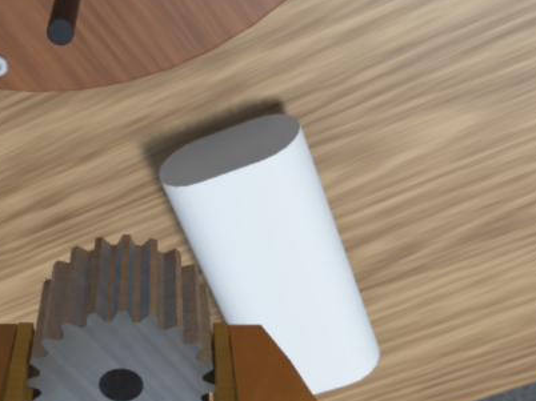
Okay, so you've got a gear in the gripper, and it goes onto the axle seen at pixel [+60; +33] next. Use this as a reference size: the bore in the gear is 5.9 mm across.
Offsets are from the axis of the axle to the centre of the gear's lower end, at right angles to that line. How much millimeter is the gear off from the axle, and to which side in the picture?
16.1 mm to the right

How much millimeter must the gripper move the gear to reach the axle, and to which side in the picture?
16.1 mm to the left

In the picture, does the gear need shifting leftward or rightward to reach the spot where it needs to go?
It needs shifting leftward.

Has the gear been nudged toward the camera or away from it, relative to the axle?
Away from it
